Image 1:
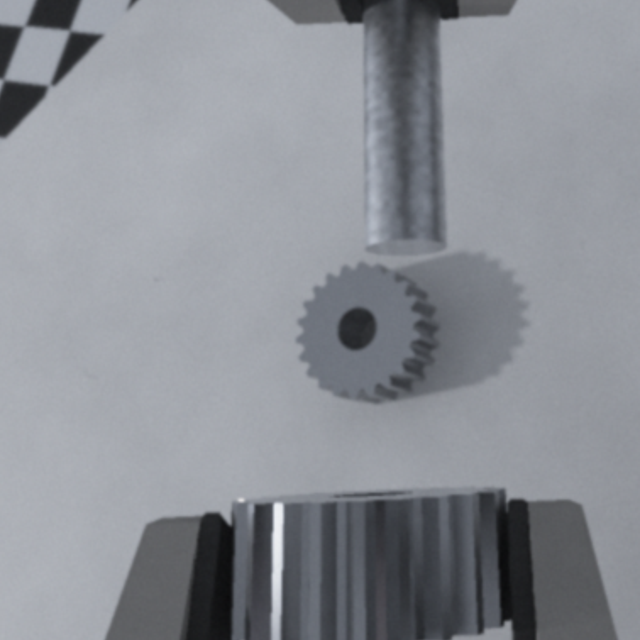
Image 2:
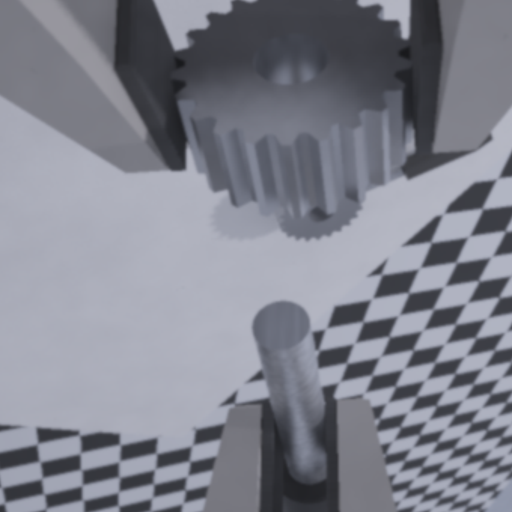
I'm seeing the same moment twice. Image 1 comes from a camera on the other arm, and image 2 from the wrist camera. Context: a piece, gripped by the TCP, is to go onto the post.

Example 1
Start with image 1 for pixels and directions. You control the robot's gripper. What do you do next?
Shift the piece 0.0043 m to the right and 0.0158 m nearer to the camera. Then guide it straight on.
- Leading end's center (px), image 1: [371, 494]
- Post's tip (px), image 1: [406, 248]
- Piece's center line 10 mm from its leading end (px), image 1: [372, 588]
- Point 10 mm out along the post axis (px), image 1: [408, 340]
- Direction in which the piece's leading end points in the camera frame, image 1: [-0.04, -0.95, 0.31]
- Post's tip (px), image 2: [281, 324]
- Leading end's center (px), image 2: [301, 133]
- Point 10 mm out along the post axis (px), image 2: [273, 287]
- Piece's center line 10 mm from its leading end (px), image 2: [294, 79]
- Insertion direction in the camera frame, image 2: [0.06, 0.62, 0.78]
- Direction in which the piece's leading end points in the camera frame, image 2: [0.06, 0.62, 0.78]
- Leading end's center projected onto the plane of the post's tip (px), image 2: [316, 245]
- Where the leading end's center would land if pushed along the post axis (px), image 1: [369, 273]
